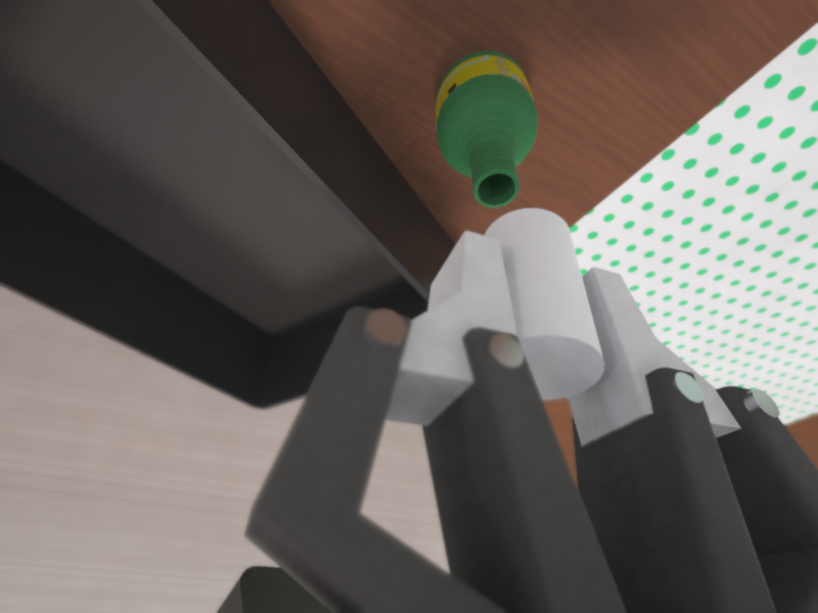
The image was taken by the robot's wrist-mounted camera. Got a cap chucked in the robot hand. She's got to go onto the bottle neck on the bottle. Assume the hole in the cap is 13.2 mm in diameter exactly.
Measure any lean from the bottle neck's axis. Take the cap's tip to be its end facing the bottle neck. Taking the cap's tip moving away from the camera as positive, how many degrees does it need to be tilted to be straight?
-4.3°
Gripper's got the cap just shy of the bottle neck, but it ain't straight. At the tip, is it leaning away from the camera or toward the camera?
Away
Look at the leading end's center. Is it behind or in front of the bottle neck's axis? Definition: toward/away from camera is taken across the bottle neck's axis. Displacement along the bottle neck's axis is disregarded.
in front
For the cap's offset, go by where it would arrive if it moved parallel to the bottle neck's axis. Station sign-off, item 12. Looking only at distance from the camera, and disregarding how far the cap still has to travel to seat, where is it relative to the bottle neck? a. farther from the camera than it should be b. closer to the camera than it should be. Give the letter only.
b
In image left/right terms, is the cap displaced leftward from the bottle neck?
No
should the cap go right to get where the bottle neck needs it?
no
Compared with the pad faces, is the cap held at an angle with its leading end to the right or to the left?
right
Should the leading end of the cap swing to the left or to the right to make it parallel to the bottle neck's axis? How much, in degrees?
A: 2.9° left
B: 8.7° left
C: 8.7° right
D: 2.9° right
A
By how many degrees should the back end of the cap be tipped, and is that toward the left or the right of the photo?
2.9°, toward the right.
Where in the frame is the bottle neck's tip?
(496, 189)
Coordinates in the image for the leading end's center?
(525, 243)
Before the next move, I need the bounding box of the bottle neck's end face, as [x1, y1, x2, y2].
[473, 170, 519, 208]
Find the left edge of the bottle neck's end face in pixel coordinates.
(474, 195)
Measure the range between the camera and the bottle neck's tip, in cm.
10.8 cm
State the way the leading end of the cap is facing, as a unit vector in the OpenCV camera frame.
[0.11, -0.72, 0.68]
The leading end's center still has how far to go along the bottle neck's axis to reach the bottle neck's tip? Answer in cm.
2.45 cm
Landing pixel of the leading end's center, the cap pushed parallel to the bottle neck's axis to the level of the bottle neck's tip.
(510, 175)
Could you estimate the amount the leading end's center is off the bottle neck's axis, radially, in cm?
0.50 cm
